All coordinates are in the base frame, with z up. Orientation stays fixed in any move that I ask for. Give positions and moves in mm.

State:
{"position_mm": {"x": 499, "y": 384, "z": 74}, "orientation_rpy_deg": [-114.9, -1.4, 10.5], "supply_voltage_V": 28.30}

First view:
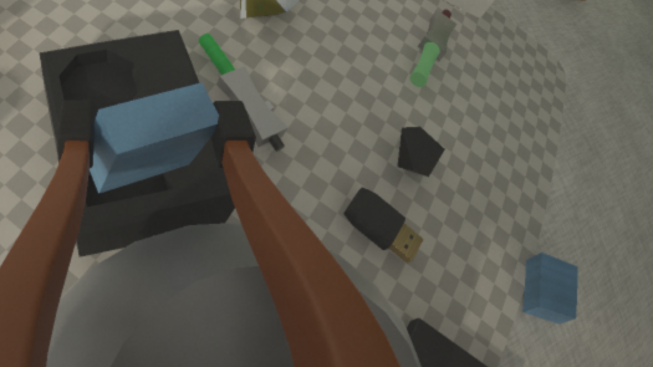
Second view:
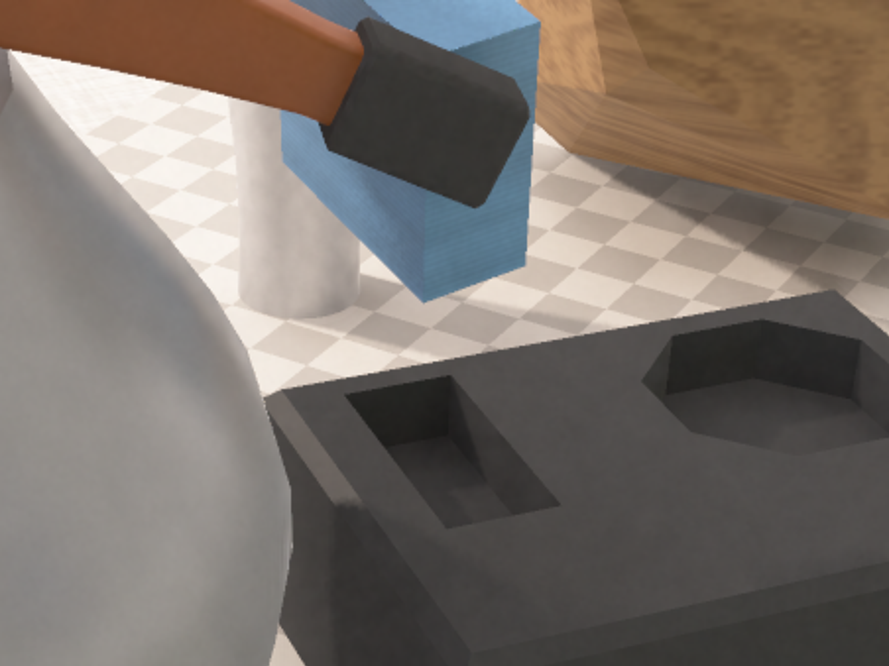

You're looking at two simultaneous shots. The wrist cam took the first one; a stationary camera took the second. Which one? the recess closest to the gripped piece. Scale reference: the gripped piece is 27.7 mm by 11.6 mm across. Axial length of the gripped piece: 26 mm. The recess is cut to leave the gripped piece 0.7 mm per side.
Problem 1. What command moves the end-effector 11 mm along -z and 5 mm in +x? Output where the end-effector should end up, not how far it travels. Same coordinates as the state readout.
{"x": 504, "y": 384, "z": 63}

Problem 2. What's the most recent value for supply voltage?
28.30 V
